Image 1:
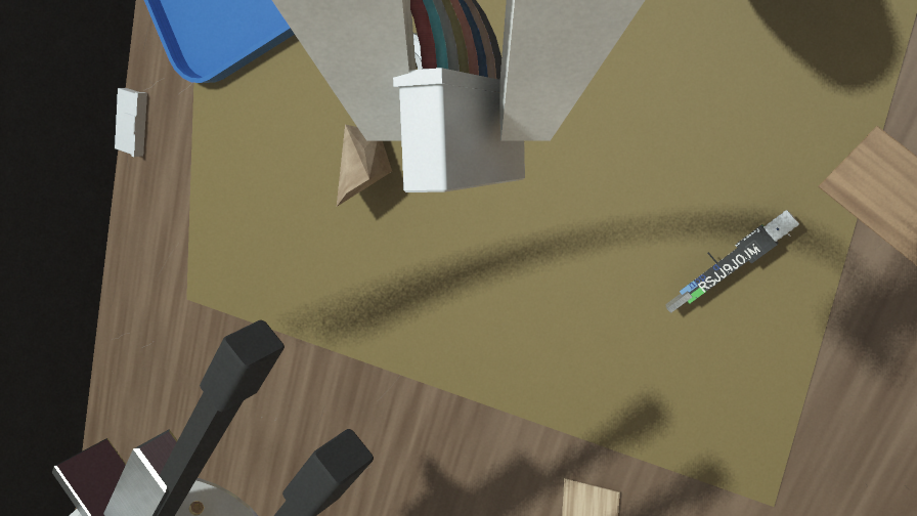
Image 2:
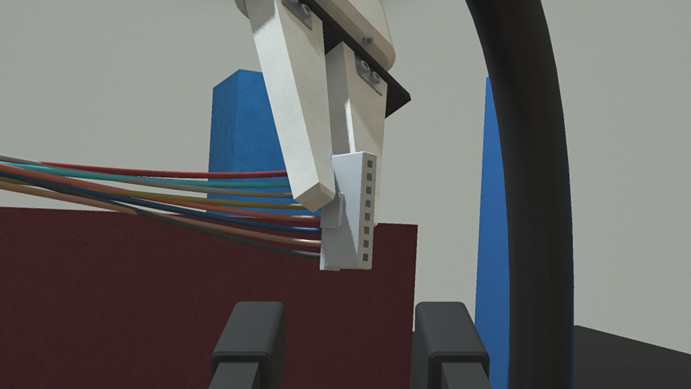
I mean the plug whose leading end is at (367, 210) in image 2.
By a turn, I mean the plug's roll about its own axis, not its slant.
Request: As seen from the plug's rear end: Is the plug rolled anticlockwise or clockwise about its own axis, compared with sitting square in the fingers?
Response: Clockwise
